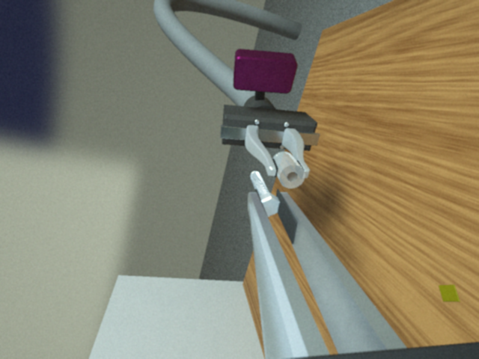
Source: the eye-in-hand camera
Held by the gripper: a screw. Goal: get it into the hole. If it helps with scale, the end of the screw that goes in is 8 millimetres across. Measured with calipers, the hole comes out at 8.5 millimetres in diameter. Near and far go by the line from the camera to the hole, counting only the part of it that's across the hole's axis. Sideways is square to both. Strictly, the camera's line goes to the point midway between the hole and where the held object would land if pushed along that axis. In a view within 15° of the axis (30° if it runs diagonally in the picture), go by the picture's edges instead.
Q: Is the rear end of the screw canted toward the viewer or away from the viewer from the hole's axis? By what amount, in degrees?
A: 1 deg away
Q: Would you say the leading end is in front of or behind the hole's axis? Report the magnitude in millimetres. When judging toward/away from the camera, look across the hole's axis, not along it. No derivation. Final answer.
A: 15.4 mm in front
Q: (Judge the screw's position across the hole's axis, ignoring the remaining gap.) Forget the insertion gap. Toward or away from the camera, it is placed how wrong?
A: Too much toward the camera
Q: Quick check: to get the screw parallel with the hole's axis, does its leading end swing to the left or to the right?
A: Right
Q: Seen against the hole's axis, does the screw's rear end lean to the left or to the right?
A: Right
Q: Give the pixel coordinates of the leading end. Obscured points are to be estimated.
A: [255, 175]
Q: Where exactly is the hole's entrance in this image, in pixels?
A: [292, 176]
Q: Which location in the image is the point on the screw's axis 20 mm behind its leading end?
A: [260, 186]
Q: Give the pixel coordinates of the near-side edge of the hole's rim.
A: [290, 172]
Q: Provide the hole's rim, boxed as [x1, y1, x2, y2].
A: [287, 171, 297, 181]
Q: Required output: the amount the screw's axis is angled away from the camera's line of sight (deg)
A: 25
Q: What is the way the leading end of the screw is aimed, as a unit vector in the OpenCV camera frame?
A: [-0.11, -0.43, 0.90]
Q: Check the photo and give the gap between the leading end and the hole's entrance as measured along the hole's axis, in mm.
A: 0.4
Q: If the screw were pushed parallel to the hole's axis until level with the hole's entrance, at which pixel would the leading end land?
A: [255, 175]
